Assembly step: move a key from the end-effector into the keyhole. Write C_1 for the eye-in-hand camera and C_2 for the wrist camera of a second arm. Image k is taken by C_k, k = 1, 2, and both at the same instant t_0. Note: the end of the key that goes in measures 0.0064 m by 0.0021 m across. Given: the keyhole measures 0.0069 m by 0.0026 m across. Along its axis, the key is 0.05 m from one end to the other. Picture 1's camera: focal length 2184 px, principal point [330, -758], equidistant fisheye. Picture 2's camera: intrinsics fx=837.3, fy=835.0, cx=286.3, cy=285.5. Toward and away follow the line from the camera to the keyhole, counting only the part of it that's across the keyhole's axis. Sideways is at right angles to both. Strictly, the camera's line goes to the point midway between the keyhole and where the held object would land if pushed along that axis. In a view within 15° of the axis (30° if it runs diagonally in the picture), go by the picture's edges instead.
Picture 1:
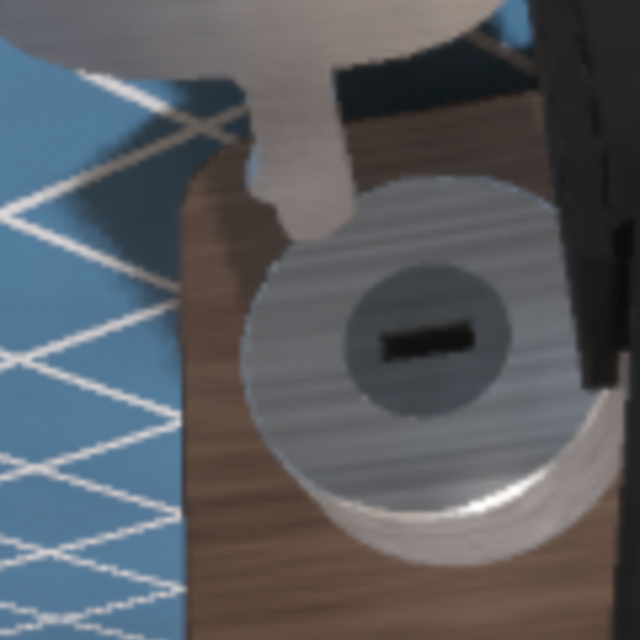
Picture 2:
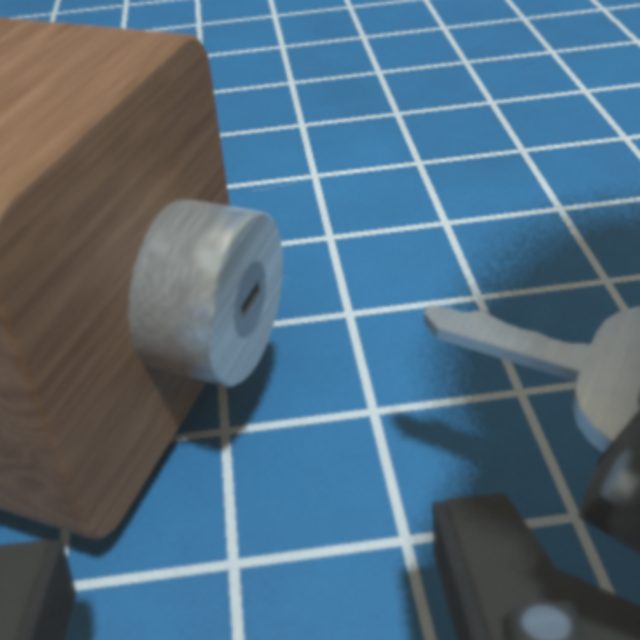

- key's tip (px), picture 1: [307, 224]
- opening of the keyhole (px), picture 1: [427, 340]
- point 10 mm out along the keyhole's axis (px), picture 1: [397, 290]
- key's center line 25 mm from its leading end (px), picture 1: [259, 28]
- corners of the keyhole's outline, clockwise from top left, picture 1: [379, 330], [472, 317], [475, 349], [381, 362]
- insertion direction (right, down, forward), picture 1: [0.24, 0.75, 0.62]
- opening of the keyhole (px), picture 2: [250, 299]
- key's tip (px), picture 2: [426, 313]
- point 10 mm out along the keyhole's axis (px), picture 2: [310, 311]
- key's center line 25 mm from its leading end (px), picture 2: [602, 366]
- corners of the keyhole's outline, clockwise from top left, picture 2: [258, 279], [259, 292], [242, 319], [240, 307]
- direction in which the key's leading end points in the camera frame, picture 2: [-0.86, -0.27, 0.43]
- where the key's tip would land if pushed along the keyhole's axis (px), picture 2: [253, 280]
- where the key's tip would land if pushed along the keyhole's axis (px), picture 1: [402, 372]
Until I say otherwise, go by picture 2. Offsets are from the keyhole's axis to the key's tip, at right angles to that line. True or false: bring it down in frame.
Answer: True
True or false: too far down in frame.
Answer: False
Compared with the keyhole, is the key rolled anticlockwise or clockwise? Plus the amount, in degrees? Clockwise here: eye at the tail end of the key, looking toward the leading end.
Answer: anticlockwise, 0.4°
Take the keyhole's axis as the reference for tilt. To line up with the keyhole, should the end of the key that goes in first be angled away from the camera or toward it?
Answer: toward
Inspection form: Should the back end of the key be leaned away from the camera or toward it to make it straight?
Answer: The back end should be leaned 6.3° away from the camera.
